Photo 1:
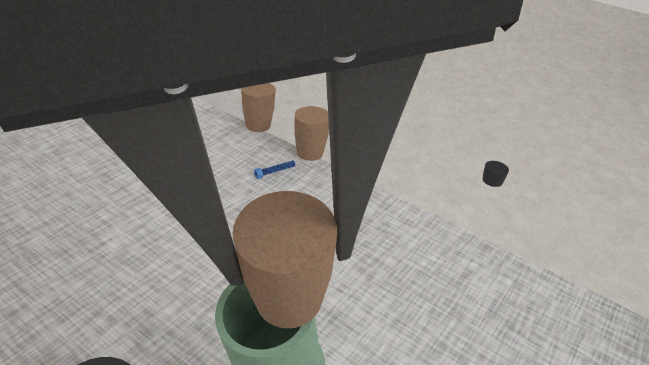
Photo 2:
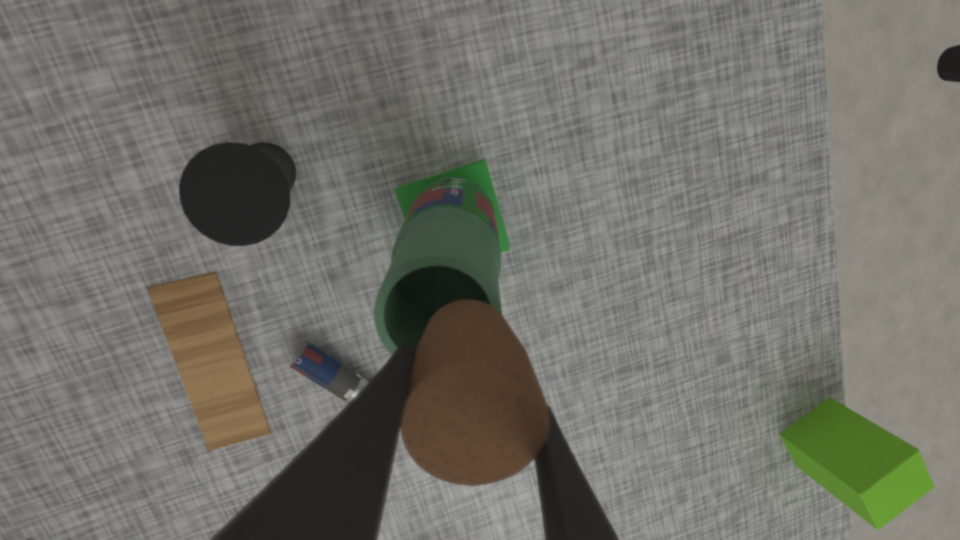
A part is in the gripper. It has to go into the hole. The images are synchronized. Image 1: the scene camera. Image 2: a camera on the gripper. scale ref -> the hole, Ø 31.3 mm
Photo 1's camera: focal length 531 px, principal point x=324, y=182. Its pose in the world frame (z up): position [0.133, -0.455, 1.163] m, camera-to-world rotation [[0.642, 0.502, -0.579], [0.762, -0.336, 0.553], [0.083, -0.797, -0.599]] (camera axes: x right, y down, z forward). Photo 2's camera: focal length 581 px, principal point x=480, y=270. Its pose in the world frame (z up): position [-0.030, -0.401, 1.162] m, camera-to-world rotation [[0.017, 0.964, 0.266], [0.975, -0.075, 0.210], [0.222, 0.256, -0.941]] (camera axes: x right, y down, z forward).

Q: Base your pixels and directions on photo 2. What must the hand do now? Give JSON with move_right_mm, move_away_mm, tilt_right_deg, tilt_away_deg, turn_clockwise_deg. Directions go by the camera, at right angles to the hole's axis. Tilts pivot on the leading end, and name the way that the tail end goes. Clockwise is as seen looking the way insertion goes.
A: {"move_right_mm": -8.9, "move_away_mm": -3.8, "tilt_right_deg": -4, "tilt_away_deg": -1, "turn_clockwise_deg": 0}
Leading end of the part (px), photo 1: x=289, y=298
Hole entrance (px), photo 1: x=264, y=309
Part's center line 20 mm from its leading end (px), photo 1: x=287, y=267
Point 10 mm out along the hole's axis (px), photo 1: x=260, y=295
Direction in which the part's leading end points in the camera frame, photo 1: [-0.02, 0.68, 0.73]
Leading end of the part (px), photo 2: x=467, y=338
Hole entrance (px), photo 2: x=438, y=317
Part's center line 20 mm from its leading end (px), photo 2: x=470, y=375
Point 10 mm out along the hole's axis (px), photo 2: x=435, y=331
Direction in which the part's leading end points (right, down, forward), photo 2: [-0.06, -0.35, 0.93]
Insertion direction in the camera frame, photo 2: [-0.01, -0.32, 0.95]
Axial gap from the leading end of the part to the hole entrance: 5 mm
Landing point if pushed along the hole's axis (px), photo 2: x=467, y=331
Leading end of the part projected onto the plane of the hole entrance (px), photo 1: x=290, y=304
